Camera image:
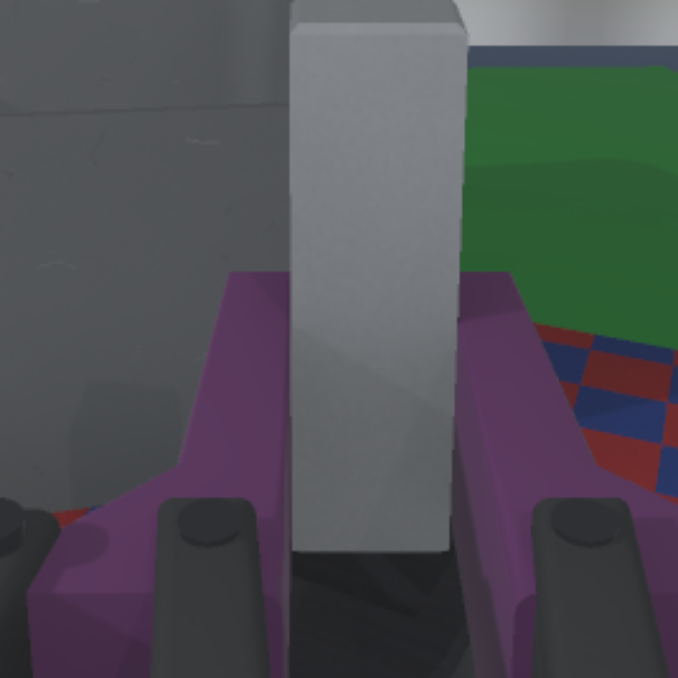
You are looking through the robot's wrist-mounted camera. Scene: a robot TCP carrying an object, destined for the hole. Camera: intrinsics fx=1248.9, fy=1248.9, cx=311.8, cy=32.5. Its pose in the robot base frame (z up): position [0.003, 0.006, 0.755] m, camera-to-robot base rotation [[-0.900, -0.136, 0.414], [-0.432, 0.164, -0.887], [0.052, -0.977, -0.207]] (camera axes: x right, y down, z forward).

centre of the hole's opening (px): (355, 553)
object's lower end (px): (368, 523)
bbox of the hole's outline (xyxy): [247, 497, 459, 618]
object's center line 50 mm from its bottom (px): (375, 69)
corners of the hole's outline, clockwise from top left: (302, 497), (459, 547), (415, 618), (247, 559)
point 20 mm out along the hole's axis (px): (367, 374)
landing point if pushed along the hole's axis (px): (366, 542)
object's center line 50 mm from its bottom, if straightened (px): (400, 57)

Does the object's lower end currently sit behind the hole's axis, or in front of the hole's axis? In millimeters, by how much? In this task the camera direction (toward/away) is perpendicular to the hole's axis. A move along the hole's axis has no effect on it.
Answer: behind, 2.0 mm

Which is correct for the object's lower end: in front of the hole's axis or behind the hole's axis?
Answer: behind

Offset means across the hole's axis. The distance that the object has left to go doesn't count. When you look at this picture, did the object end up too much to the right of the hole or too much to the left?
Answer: right

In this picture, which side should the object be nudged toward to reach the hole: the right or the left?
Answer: It should be nudged toward the left.

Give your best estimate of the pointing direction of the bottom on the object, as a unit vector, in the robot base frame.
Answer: [-0.01, -0.10, -0.99]

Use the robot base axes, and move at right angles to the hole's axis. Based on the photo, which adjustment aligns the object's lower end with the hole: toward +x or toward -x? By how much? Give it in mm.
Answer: +x, 0.3 mm

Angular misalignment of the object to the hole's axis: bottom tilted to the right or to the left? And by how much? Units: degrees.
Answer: right, 3°

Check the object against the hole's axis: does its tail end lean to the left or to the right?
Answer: left

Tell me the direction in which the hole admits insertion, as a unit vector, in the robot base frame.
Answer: [0.00, 0.00, -1.00]

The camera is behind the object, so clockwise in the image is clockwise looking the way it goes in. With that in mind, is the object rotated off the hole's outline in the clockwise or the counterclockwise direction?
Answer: It's rotated off in the counterclockwise direction.

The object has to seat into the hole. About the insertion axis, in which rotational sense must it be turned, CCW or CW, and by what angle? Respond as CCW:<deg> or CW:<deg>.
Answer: CW:26

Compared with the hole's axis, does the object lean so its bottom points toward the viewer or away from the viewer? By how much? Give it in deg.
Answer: away, 5°

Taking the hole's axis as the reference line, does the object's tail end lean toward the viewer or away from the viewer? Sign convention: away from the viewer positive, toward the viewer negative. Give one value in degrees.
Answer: -5

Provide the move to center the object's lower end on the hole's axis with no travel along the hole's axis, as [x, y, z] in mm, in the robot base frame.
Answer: [0.3, 2.3, 0.0]

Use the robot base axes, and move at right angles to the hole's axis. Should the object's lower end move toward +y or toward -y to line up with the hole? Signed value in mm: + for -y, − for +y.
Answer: -2.3
